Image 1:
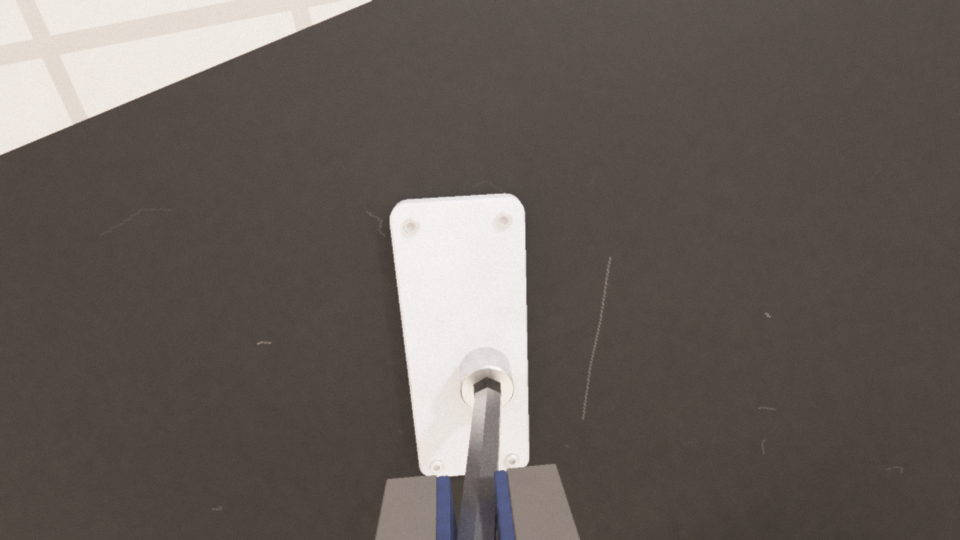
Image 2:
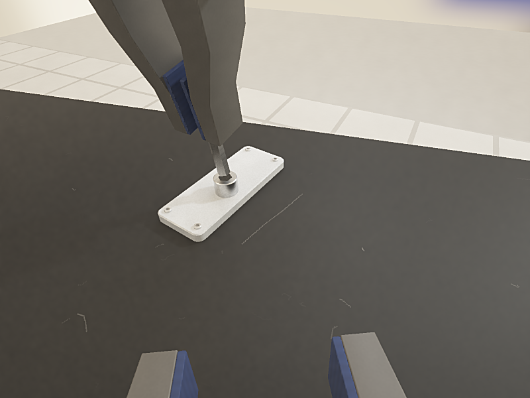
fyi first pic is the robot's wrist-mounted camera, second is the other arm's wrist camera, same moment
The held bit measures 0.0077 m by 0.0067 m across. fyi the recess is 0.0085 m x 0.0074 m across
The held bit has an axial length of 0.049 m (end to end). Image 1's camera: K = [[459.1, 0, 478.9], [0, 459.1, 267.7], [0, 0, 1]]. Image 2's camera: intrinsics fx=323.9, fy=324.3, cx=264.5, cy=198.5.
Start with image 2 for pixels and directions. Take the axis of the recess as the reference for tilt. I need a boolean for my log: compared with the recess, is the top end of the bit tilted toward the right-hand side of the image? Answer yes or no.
no

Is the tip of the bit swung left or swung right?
It's swung right.

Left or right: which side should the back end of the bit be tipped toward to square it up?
Right

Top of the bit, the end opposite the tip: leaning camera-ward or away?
Away
